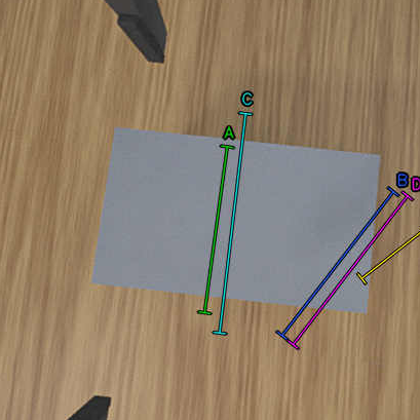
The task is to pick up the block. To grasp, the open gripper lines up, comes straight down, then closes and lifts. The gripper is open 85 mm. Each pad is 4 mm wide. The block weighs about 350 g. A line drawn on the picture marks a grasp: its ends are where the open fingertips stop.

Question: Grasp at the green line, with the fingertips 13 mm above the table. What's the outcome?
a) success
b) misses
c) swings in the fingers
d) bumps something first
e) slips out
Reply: a
